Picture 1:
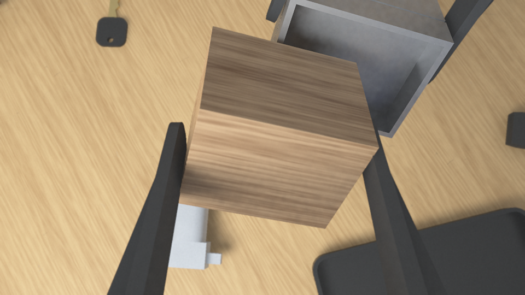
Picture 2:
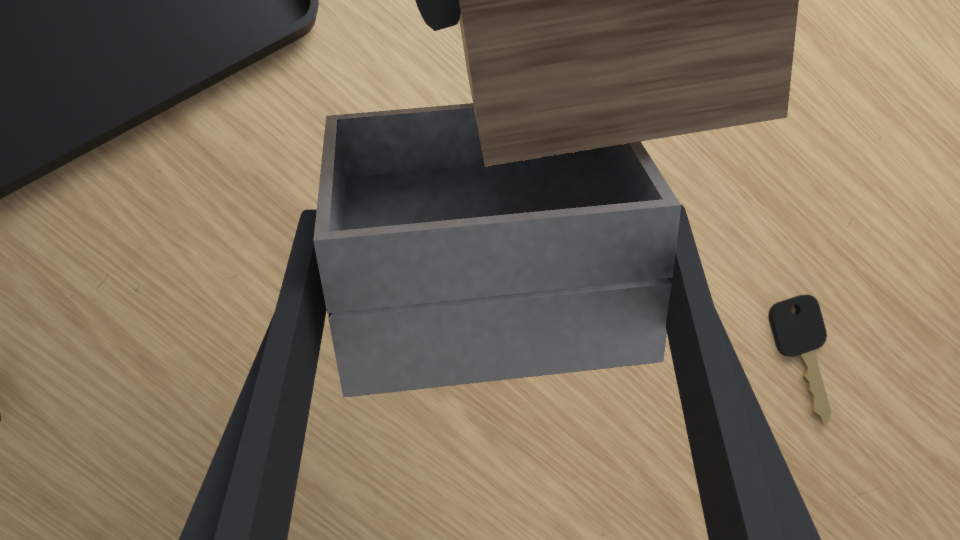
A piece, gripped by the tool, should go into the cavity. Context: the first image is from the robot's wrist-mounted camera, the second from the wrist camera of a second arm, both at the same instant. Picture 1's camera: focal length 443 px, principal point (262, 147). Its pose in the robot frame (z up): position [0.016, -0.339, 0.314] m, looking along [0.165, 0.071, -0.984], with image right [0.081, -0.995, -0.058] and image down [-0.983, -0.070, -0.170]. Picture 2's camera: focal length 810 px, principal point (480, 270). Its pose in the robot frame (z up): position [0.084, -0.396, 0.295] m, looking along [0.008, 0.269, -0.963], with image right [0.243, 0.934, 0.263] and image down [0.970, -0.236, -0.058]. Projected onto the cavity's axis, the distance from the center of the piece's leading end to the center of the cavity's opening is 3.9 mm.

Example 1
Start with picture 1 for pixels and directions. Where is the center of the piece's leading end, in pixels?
(269, 91)
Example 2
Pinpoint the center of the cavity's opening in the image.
(347, 75)
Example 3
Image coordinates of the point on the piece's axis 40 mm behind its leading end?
(271, 177)
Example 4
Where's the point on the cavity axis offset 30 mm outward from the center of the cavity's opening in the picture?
(351, 135)
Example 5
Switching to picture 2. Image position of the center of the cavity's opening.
(482, 155)
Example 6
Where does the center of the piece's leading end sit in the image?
(609, 92)
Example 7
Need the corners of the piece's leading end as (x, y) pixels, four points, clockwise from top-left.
(467, 71), (710, 32), (787, 118), (484, 167)
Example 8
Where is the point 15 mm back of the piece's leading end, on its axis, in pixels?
(605, 8)
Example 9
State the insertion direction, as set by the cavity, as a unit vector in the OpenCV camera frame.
[0.04, 0.82, 0.57]
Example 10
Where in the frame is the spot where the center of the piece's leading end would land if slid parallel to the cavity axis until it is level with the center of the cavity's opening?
(608, 113)
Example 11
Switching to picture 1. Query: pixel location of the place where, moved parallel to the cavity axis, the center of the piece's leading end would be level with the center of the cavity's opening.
(270, 84)
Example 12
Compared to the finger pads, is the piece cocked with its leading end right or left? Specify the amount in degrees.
0 degrees
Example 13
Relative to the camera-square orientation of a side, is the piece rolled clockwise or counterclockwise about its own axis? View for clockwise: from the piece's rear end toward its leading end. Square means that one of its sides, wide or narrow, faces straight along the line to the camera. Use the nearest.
clockwise
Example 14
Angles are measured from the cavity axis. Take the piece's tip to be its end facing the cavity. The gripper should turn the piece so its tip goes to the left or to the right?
So the tip goes to the right.
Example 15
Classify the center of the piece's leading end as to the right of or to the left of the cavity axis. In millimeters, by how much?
left, 26.4 mm
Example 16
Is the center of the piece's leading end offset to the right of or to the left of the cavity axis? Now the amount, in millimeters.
left, 26.4 mm
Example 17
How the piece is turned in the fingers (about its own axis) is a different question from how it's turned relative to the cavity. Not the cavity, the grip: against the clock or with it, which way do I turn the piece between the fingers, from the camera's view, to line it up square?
against
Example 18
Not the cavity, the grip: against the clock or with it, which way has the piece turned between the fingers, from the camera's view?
with
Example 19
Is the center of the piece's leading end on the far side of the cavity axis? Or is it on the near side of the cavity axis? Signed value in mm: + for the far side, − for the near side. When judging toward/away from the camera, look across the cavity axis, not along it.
4.6
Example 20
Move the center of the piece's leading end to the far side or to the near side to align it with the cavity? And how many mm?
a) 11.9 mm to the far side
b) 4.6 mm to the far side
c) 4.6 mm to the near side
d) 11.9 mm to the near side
c
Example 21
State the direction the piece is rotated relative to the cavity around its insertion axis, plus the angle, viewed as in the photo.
clockwise, 2°
